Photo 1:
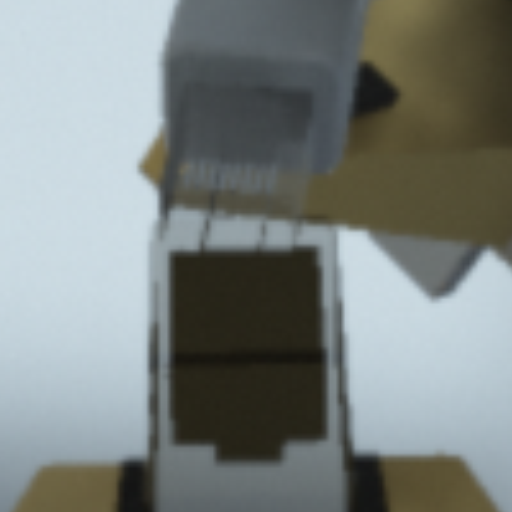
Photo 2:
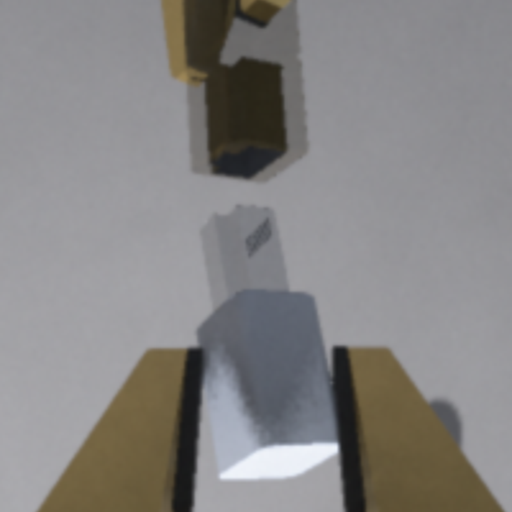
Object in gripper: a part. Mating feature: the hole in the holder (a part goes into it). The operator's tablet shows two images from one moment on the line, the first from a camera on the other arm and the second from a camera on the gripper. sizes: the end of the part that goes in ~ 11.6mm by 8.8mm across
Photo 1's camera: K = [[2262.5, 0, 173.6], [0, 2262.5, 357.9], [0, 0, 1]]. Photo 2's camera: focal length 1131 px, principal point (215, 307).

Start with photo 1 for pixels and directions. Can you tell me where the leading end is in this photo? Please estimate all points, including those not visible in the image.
(226, 223)
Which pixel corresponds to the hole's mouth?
(245, 281)
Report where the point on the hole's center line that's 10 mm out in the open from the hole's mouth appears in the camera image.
(243, 204)
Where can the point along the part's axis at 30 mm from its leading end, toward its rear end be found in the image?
(273, 15)
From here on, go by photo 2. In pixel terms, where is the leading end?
(237, 223)
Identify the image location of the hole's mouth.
(249, 163)
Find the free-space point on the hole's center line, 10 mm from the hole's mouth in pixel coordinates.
(252, 223)
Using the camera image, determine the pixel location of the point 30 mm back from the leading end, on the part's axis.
(270, 405)
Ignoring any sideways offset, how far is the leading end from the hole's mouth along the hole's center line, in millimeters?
9.8 mm
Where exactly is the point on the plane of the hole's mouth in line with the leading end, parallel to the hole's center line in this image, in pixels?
(234, 165)
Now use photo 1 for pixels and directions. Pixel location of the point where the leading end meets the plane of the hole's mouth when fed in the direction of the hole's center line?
(228, 299)
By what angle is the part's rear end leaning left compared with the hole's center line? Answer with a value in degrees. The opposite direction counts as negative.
-9
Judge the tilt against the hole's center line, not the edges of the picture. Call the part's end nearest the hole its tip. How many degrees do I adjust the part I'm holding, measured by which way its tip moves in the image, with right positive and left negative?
9°
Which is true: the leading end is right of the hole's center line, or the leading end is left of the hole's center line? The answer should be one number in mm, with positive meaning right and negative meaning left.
-1.4
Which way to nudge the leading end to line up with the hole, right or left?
Right
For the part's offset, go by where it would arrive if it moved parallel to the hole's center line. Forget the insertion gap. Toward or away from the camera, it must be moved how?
Toward the camera
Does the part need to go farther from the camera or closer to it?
Closer to the camera, by 1.9 mm.
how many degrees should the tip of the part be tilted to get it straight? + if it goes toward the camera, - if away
+2°
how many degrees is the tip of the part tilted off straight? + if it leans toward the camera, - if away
-2°
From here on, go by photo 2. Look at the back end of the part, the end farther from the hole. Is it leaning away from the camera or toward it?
Toward it
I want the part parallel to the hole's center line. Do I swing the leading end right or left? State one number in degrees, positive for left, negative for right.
-6
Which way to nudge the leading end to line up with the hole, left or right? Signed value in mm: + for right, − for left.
2.4
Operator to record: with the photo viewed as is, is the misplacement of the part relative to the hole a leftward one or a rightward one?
Leftward
